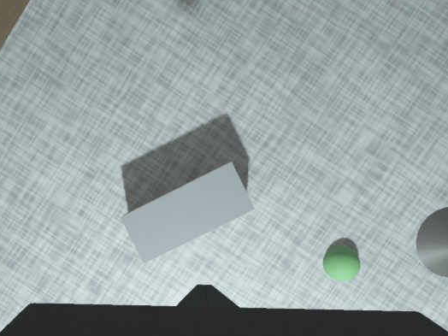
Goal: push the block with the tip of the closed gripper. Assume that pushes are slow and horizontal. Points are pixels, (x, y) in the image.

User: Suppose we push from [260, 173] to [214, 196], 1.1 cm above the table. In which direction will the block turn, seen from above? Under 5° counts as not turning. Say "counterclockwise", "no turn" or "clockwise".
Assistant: no turn
